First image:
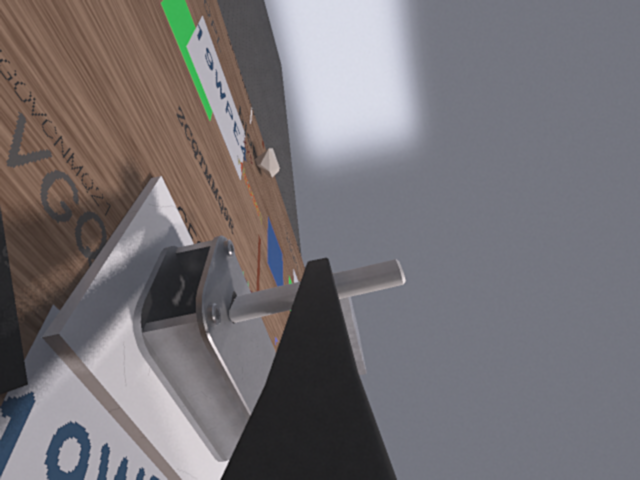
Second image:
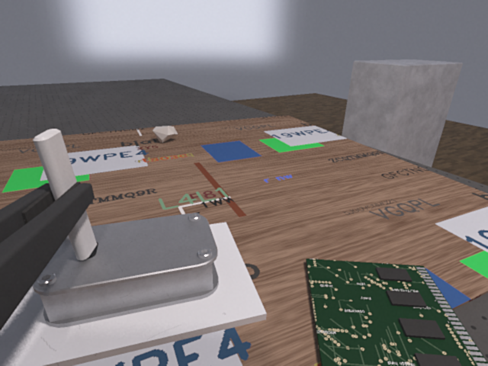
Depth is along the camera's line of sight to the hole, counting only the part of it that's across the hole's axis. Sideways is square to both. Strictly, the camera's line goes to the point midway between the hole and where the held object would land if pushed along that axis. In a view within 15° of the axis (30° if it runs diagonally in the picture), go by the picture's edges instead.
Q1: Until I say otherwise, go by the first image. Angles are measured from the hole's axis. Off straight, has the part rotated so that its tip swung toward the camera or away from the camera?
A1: Away from the camera
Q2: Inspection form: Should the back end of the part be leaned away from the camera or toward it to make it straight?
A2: The back end should be leaned 3° away from the camera.
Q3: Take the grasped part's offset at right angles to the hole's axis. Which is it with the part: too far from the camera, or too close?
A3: Too close to the camera, 1.8 mm.
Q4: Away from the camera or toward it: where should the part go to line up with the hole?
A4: Away from it
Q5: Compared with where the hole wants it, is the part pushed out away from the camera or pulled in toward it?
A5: Pulled in
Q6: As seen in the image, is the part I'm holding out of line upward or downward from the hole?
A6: downward
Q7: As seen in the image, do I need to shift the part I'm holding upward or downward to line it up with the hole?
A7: upward
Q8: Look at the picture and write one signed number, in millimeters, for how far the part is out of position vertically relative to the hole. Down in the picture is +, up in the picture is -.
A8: +0.7 mm
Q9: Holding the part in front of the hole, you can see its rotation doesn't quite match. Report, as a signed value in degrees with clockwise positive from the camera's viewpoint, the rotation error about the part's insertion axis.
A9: +16 degrees
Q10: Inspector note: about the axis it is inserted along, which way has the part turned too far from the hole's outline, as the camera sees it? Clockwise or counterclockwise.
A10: clockwise
